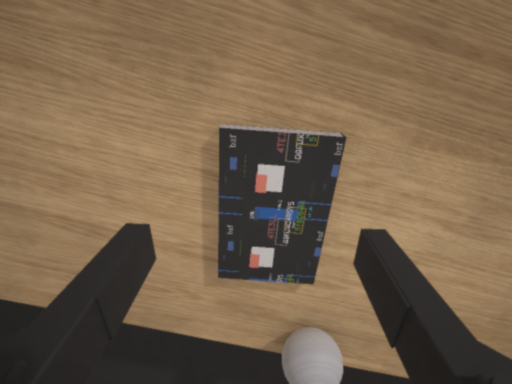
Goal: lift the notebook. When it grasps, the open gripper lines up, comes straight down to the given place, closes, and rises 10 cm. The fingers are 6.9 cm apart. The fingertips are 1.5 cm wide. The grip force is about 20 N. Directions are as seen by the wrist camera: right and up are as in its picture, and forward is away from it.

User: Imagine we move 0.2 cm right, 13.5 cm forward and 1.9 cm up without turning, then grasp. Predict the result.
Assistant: A finger hits the notebook on the way in.

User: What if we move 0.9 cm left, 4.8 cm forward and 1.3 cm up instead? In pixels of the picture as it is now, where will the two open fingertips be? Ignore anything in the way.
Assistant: (171, 199) and (303, 202)

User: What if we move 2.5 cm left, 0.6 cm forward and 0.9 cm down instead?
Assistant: (91, 263) and (280, 267)

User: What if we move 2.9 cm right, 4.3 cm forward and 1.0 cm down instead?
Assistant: (244, 245) and (382, 249)

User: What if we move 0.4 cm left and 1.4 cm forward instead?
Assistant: (157, 236) and (333, 240)
